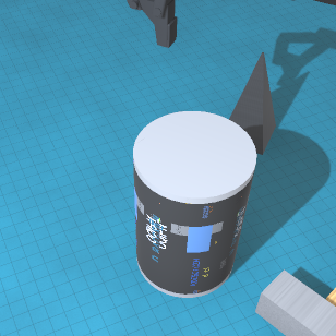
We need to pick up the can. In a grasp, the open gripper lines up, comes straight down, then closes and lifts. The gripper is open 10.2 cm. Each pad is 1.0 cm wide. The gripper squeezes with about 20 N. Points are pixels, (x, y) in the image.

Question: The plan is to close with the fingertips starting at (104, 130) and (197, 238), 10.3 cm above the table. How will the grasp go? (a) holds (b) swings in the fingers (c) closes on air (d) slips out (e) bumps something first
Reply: d
